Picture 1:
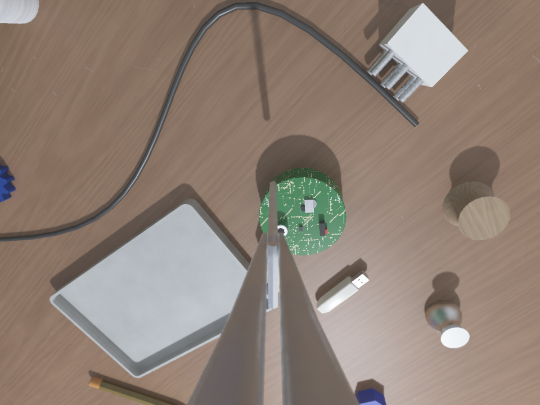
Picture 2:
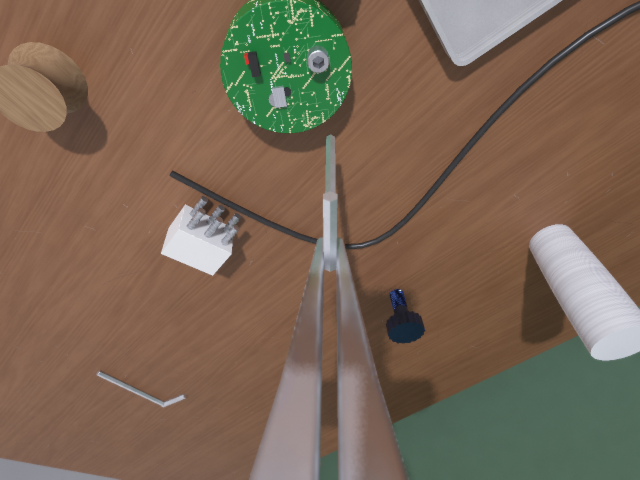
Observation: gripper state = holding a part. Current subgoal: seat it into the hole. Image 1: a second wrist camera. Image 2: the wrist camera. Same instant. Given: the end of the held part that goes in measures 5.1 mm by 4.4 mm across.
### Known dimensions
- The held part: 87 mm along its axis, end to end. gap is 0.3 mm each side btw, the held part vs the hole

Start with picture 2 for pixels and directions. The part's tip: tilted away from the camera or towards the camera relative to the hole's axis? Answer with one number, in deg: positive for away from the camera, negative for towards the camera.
-0.4
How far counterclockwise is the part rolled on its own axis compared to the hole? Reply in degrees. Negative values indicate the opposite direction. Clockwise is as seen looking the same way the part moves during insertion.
-5.5
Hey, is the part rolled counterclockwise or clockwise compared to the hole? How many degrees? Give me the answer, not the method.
Clockwise, 5.5°
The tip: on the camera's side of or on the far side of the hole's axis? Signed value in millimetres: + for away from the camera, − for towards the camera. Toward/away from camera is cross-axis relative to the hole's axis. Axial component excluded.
37.0
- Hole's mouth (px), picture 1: [280, 231]
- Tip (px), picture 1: [273, 184]
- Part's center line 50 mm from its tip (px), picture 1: [273, 215]
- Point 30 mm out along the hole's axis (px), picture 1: [277, 253]
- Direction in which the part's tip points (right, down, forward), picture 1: [0.00, -0.38, 0.93]
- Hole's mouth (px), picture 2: [318, 62]
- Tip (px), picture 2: [330, 138]
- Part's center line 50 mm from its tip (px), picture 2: [330, 200]
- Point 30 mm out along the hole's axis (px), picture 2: [323, 89]
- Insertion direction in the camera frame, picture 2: [-0.07, -0.68, 0.73]
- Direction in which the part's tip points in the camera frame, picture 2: [0.02, -0.70, 0.72]
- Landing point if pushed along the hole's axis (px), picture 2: [330, 135]
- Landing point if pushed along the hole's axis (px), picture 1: [273, 182]
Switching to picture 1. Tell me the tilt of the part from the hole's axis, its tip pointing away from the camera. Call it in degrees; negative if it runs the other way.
2.1
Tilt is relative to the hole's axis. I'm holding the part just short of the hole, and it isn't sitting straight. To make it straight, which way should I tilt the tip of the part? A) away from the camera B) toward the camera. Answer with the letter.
B
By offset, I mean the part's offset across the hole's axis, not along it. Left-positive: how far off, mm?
11.2 mm
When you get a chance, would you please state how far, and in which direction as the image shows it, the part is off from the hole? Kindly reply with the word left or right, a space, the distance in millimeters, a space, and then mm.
left 11.2 mm
